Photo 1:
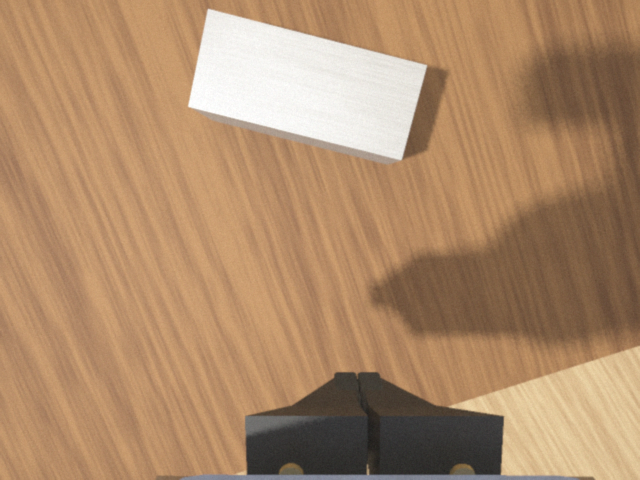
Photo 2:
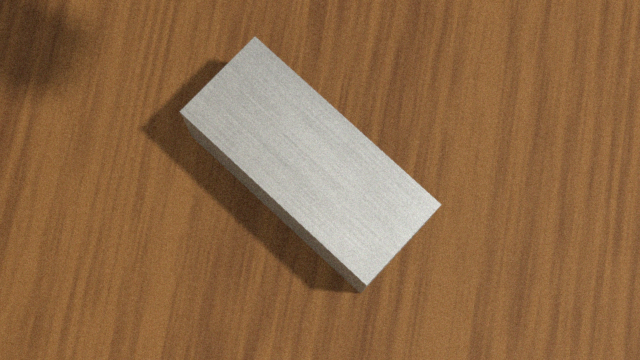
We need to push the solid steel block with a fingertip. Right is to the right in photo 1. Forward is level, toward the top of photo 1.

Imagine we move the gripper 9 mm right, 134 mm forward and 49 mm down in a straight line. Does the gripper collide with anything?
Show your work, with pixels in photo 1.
Path of the gripper's tip: [356, 393] to [374, 15]
Height above the table: 64 mm to 16 mm
After 92 mm, a finger hits the solid steel block at [372, 150].
Answer: Yes.
